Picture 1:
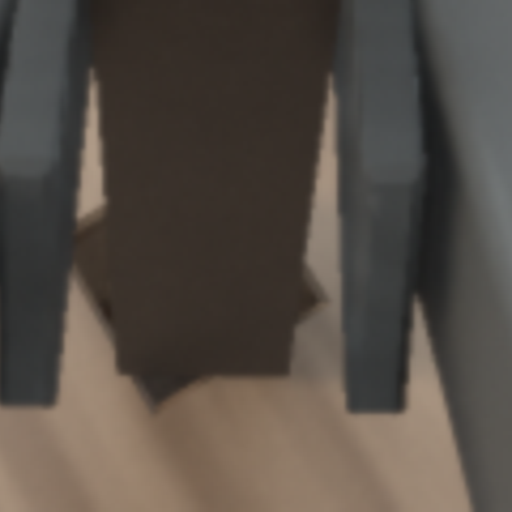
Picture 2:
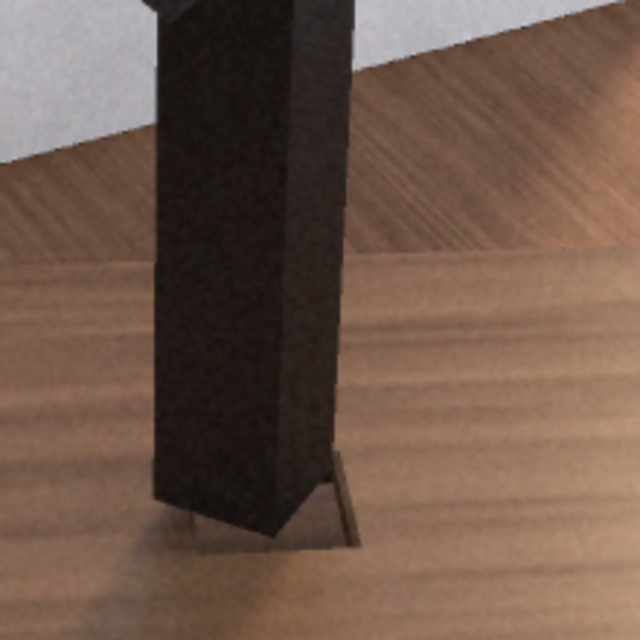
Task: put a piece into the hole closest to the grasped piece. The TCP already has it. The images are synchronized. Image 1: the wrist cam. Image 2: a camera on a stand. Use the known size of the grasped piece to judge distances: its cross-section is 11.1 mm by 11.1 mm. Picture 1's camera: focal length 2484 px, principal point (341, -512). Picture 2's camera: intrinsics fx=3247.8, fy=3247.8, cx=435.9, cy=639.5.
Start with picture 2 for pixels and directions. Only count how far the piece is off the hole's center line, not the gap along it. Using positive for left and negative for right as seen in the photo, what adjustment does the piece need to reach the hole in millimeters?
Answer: -2.2 mm
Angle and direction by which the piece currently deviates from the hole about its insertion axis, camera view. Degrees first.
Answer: 33° clockwise
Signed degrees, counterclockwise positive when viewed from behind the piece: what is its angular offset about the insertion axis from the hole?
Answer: -33
